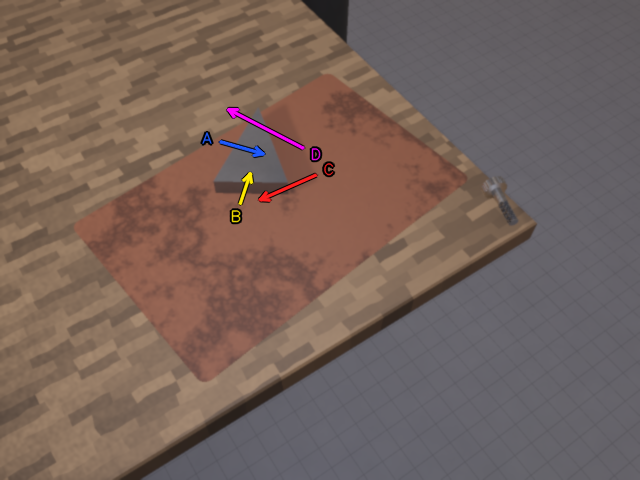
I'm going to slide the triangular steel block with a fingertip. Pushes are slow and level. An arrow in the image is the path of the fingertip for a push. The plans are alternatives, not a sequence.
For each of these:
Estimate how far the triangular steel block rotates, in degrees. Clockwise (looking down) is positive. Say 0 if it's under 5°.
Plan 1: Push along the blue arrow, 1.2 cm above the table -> 29
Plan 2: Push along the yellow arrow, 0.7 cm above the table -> 0
